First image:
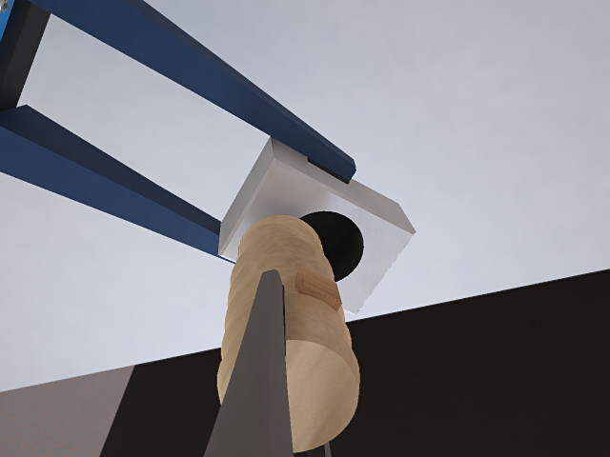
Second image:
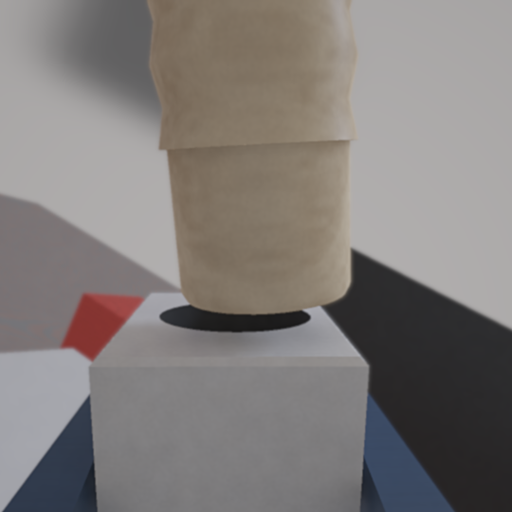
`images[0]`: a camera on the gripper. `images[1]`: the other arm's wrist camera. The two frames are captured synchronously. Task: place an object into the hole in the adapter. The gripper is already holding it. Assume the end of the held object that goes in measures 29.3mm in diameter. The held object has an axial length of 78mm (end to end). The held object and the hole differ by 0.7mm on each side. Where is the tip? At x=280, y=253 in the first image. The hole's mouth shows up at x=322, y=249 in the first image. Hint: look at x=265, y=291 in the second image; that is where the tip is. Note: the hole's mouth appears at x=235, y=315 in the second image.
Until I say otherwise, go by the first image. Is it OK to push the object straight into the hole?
No. Tilt the object's tail end 6 deg farther from the camera, pivoting on its tip. Move the object 14.9 mm right and 5.8 mm farther from the camera. Then guide it straight in.
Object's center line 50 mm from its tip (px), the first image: x=285, y=330
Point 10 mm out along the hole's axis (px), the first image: x=325, y=263
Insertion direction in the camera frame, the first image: [-0.10, -0.45, 0.89]
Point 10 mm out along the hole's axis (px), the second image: x=235, y=265
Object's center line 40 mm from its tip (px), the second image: x=252, y=34
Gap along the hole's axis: 7.3 mm
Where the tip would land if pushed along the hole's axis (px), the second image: x=265, y=332
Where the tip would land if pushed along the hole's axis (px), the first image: x=279, y=243
